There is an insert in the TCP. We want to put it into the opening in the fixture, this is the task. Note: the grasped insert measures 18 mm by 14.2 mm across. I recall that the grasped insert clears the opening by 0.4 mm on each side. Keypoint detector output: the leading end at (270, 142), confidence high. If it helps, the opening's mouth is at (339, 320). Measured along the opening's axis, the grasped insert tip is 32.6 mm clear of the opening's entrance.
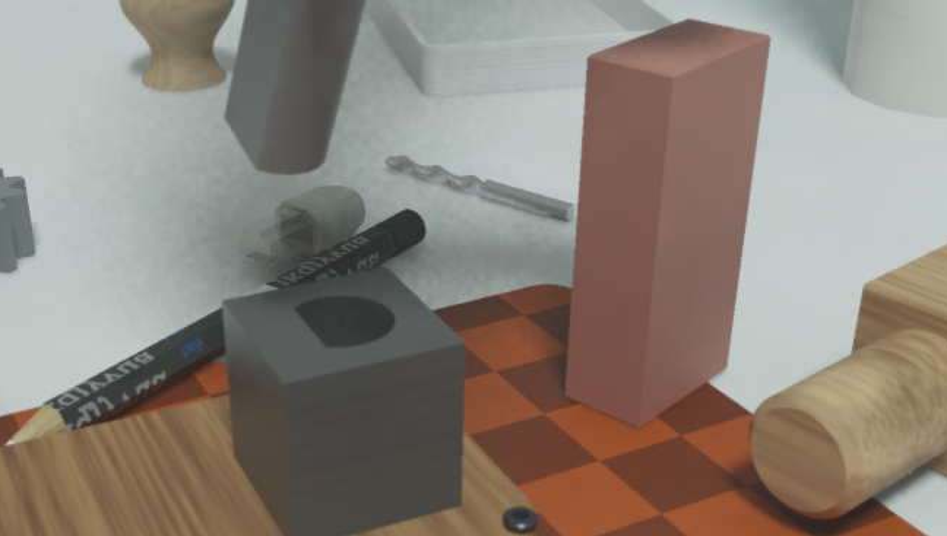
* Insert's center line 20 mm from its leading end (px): (296, 26)
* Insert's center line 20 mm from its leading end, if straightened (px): (263, 14)
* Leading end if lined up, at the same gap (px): (334, 137)
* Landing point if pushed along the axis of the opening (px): (280, 327)
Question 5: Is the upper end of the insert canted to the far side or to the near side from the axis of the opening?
Near side
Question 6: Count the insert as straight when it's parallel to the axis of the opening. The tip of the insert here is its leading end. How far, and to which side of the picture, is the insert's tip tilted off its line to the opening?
14° to the left
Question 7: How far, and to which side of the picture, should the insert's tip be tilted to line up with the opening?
14° to the right
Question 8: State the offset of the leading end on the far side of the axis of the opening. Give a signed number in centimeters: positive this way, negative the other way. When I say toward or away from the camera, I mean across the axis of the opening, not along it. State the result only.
-0.15
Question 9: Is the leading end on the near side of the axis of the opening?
Yes
